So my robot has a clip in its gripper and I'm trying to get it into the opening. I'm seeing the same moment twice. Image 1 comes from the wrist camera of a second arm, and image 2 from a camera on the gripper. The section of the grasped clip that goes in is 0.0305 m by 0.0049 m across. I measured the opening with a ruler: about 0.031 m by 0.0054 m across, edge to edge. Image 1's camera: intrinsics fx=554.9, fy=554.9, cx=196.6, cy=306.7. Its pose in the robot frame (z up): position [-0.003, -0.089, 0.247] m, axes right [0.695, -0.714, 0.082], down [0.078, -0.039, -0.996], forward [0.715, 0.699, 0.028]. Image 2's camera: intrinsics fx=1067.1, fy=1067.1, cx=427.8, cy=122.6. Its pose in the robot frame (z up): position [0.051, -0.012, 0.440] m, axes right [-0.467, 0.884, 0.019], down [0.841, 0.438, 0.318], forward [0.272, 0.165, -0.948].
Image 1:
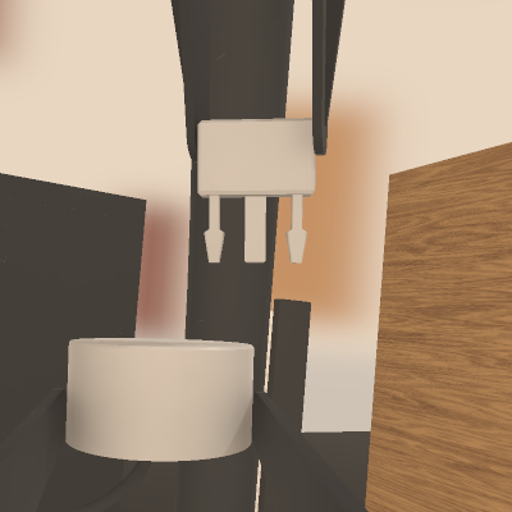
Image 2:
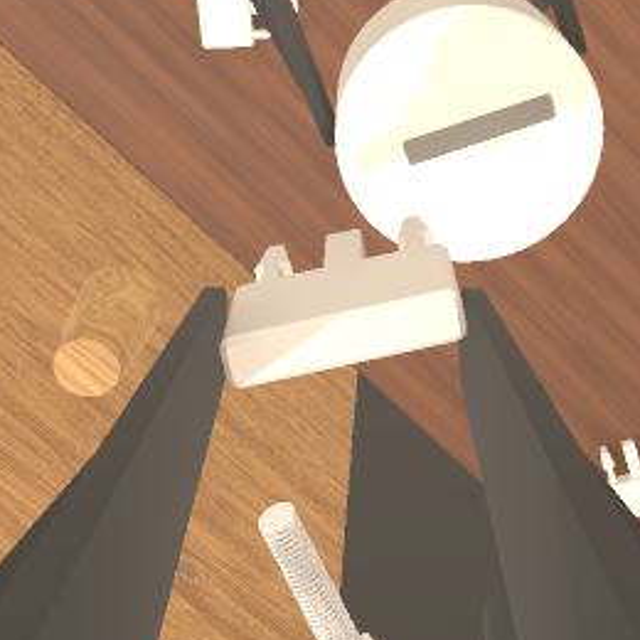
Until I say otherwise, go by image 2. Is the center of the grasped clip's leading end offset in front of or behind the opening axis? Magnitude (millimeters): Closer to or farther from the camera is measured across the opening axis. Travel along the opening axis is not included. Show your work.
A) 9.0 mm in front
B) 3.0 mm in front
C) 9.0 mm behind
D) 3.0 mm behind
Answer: Image 2: leading end at (346,243), opening at (479,129)
Image 1: leading end at (254,262), opening at (154,342)
Let g be the gap along the axis, d the offset away from image 2's camera, and s the offset to the right in image 2
s ≈ -28.1 mm
In image 2 it looks 10.6 mm out along the axis: 0.32 g + 0.93 d + 0.2 s = 10.6
In image 1 it looks 24.6 mm out along the axis: 1.0 g + 0.04 d + 0.01 s = 24.6
Solving: g = 24.5 mm, d = 9.0 mm
Answer: C

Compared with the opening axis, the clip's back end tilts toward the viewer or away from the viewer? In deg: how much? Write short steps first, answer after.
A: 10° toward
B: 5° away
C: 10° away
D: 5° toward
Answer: Leading end at (346,243)
30 mm back along its center line: (344,309)
If it were straight, that would be at (344,323)
The difference has a component of 14.2 px toward the viewer
At about 6.0 px/mm, that's 14.2 / 6.0 = 2.4 mm
Its back end leans asin(2.4 / 30) = 5° that way, so its leading end points away from the viewer
Answer: D

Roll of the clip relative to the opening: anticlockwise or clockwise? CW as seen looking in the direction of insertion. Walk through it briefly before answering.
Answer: Across its leading end, its midline runs from (270,260) to (421,227)
Matched to the opening, that would run from (272,268) to (419,219)
So it's rolled about 7° clockwise
Answer: clockwise

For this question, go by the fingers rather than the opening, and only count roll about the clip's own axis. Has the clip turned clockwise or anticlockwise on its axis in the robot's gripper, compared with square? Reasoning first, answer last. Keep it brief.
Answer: Across its leading end, its midline runs from (270,260) to (421,227)
Square in the fingers, that would run from (268,243) to (423,244)
So it's rolled about 13° anticlockwise
Answer: anticlockwise
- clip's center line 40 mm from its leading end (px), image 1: (256,127)
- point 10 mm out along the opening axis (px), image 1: (155,307)
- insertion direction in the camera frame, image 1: [-0.03, 1.00, -0.02]
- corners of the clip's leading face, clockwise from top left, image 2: (266,247), (418,214), (424,240), (273,273)
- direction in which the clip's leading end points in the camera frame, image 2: [-0.07, -0.22, 0.97]
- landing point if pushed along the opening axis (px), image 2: (346,194)
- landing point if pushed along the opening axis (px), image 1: (252,344)
